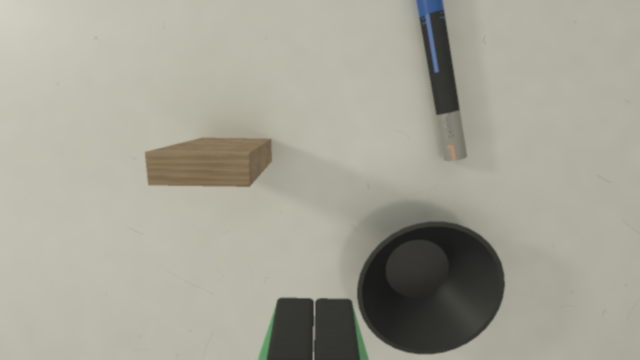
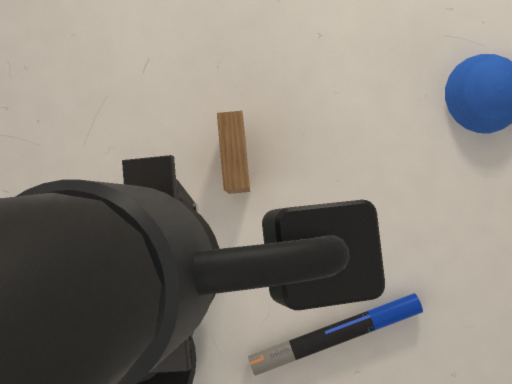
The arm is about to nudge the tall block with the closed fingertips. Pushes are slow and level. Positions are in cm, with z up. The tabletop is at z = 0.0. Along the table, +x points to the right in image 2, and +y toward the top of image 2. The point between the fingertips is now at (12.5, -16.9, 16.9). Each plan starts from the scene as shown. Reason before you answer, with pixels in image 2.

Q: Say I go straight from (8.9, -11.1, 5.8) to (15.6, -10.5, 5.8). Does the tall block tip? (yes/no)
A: Center of mass: (235, 155)
Path: (159, 160) to (254, 151)
The push is 5.8 cm up, and the edge of the base is 0.9 cm past the center of mass.
Tipping takes table friction over about 0.2, and most tables have more.
Answer: yes

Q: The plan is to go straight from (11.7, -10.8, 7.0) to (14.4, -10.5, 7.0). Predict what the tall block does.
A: Center of mass: (235, 155)
Path: (196, 154) to (236, 150)
The push is 7.0 cm up, and the edge of the base is 0.9 cm past the center of mass.
Tipping takes table friction over about 0.1, and most tables have more.
Answer: It starts to tip over.
